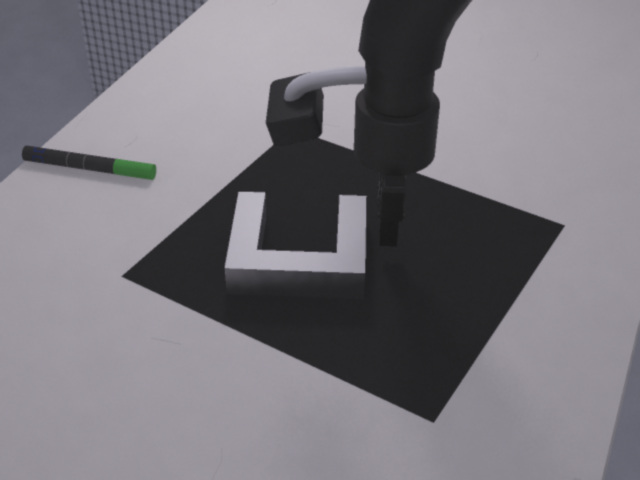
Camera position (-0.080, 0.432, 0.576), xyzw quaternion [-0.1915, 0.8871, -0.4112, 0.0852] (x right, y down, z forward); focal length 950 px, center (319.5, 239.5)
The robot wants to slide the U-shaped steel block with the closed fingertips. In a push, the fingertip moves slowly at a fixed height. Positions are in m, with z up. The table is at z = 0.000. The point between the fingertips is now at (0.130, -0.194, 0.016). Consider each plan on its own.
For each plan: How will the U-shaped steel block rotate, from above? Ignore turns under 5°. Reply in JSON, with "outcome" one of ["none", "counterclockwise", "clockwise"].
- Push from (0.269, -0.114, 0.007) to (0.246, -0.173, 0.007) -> {"outcome": "clockwise"}
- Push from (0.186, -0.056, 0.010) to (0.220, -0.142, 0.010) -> {"outcome": "clockwise"}
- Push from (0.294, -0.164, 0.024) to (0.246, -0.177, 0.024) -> {"outcome": "clockwise"}
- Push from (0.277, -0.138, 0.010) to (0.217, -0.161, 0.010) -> {"outcome": "clockwise"}
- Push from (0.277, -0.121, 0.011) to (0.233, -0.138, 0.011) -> {"outcome": "none"}
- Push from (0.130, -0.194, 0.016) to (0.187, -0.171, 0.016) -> {"outcome": "counterclockwise"}
